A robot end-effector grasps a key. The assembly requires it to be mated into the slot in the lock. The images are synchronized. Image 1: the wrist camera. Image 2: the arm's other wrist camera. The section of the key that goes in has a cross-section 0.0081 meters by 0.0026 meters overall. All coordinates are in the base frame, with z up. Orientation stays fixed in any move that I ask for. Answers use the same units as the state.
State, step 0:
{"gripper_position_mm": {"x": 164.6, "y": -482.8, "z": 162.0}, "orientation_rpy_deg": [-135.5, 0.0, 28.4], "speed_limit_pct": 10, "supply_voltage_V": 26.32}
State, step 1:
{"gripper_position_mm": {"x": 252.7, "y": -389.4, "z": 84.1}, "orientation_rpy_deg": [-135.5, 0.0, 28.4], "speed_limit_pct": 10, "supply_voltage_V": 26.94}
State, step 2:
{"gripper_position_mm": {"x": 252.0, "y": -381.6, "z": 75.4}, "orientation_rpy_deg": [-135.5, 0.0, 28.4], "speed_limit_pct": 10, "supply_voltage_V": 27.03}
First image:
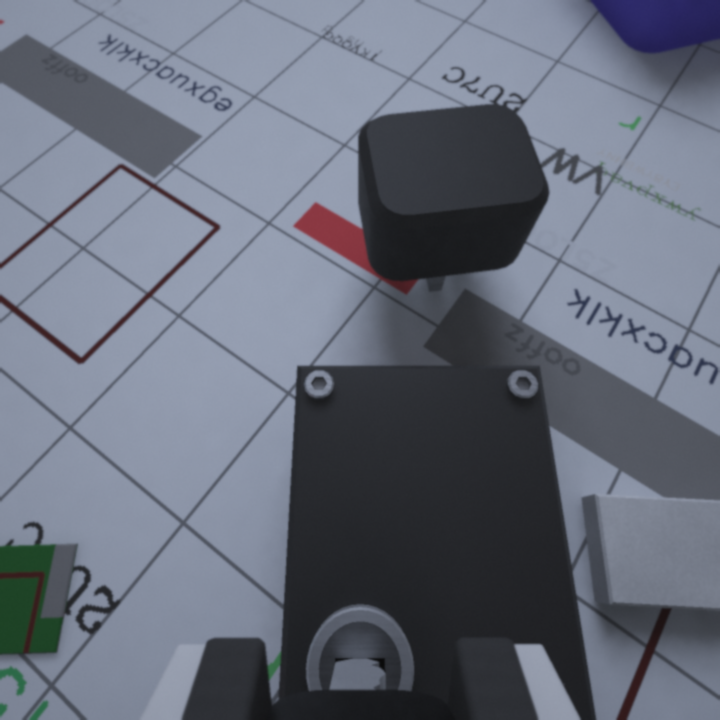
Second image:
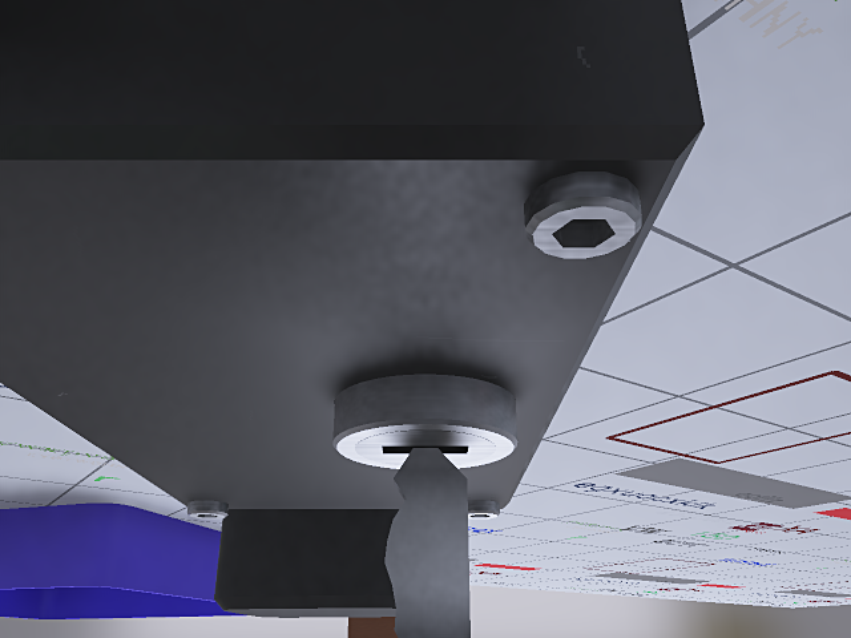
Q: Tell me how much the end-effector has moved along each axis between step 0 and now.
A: {"x": 87.4, "y": 101.2, "z": -86.6}

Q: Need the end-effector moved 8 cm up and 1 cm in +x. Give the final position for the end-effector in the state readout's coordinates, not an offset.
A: {"x": 262.0, "y": -381.6, "z": 155.4}

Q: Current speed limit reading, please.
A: 10%
